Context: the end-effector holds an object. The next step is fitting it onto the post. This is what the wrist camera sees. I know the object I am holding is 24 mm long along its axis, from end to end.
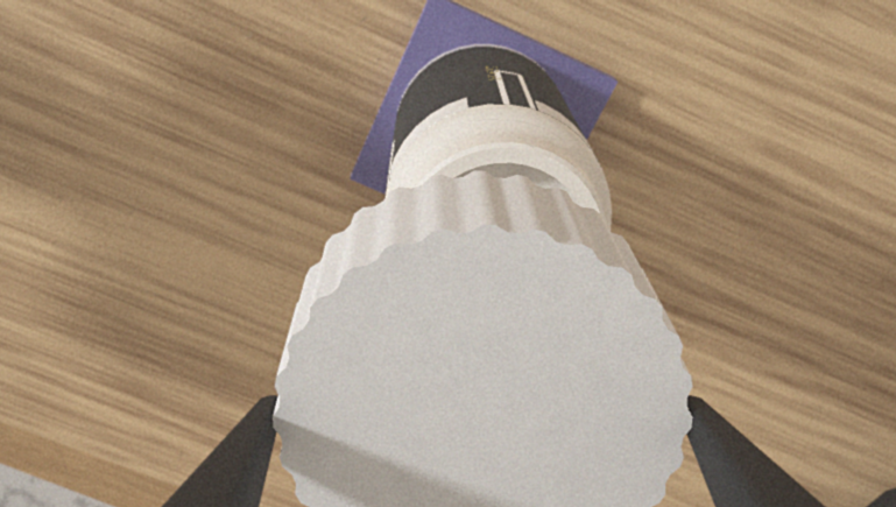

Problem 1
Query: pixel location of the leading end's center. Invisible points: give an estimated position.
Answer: (474, 345)
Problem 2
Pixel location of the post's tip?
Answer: (502, 246)
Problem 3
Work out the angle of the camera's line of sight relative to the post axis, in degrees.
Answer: 21°
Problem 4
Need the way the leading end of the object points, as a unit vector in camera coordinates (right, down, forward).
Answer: [-0.01, -0.39, 0.92]
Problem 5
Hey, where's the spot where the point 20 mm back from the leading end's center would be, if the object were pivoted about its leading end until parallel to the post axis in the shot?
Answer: (480, 409)
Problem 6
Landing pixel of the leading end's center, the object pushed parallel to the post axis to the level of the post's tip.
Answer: (461, 192)
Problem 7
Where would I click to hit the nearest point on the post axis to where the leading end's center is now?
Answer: (533, 418)
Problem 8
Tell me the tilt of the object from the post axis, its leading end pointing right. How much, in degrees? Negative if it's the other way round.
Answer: 0
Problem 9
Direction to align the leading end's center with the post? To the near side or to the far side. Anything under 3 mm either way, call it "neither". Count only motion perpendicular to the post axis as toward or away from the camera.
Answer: far side
